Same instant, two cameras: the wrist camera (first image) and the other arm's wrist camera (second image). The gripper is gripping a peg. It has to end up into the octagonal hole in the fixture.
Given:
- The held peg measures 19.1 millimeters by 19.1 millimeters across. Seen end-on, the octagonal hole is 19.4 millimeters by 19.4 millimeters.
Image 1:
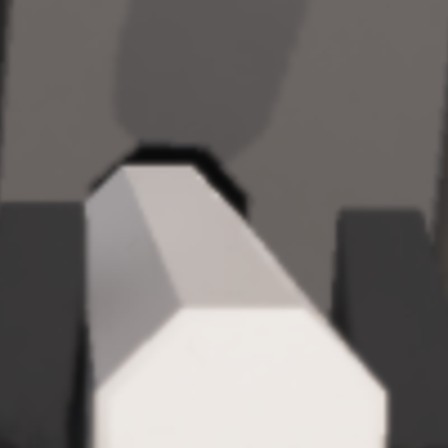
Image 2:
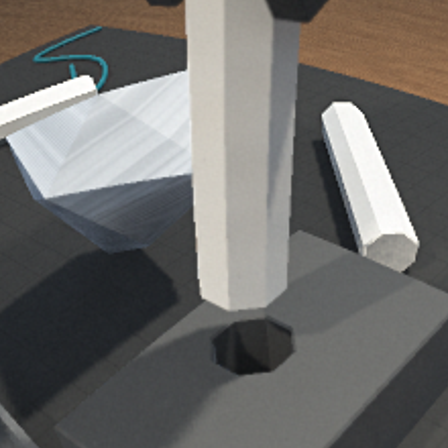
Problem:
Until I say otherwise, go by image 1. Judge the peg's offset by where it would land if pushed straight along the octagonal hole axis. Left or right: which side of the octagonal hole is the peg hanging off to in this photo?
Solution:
left
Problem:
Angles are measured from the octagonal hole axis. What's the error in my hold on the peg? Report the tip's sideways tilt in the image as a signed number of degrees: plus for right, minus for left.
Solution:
-4°
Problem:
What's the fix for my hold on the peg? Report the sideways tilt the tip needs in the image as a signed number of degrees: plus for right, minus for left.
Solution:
4°
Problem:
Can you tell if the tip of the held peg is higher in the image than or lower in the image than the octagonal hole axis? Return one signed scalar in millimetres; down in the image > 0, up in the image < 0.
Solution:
-0.2
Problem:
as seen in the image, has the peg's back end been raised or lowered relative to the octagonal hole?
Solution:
it's been raised.
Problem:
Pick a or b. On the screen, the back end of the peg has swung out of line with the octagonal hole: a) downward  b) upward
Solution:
b
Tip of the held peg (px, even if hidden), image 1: (155, 246)
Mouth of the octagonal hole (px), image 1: (167, 224)
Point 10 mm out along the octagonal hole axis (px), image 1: (167, 236)
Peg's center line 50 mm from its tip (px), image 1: (182, 311)
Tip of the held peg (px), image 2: (242, 284)
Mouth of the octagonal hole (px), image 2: (252, 343)
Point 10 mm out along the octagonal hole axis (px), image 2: (249, 313)
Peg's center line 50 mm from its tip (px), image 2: (241, 78)
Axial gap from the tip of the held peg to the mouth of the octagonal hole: 17.9 mm
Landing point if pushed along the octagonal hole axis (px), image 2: (248, 341)
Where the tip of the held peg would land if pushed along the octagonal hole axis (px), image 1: (156, 223)
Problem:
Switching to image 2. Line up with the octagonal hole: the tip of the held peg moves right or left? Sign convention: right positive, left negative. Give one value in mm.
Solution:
+0.9
